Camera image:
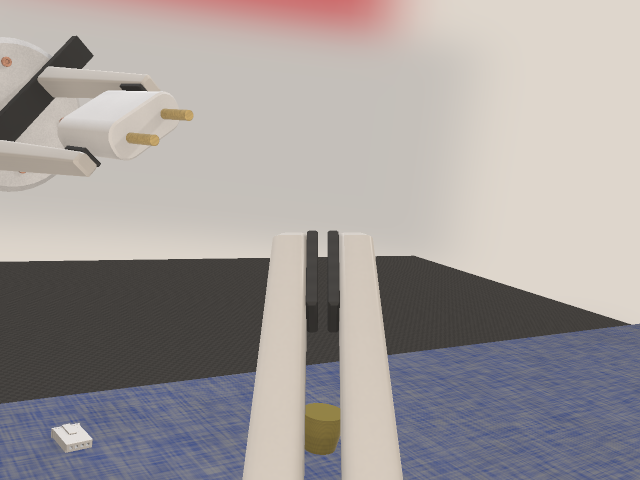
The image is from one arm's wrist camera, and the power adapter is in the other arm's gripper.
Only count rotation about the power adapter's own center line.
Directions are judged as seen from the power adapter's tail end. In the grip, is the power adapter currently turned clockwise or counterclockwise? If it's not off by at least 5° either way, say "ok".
Counterclockwise
